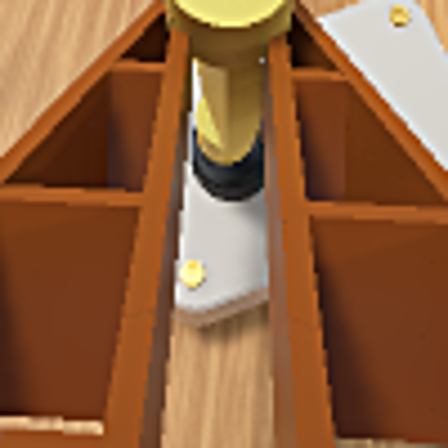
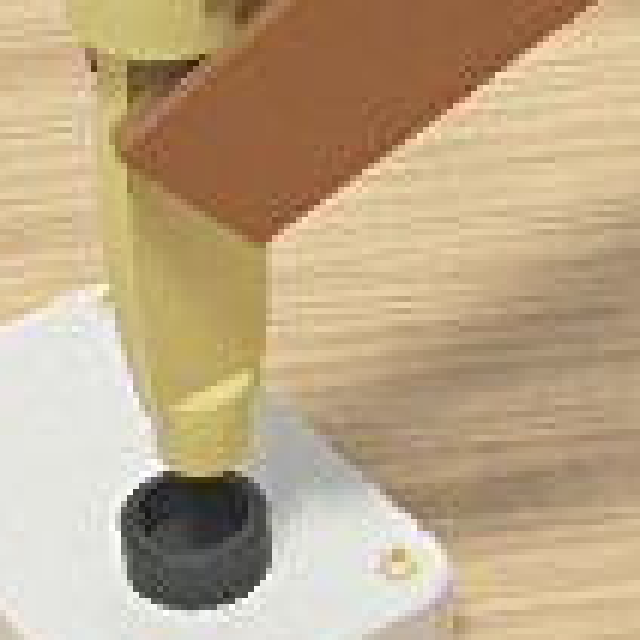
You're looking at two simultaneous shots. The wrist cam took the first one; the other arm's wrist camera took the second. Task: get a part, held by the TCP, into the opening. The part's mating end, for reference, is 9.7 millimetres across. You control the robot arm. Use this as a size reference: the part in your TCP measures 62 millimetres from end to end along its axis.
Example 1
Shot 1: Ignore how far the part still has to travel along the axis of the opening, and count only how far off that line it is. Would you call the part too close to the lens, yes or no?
Yes

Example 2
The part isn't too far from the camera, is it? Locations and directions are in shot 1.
No, it isn't.

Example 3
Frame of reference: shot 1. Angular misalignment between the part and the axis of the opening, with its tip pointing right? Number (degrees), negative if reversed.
0
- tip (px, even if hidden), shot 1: x=225, y=134
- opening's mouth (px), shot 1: x=232, y=145
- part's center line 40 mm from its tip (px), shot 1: x=227, y=33
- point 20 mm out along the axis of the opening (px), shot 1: x=234, y=101
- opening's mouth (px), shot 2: x=193, y=511
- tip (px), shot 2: x=203, y=444
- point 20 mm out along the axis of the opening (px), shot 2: x=178, y=352
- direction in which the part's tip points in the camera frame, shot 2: [0.01, 0.78, 0.62]
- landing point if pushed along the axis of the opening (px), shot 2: x=209, y=517
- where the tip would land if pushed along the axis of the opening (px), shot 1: x=224, y=153
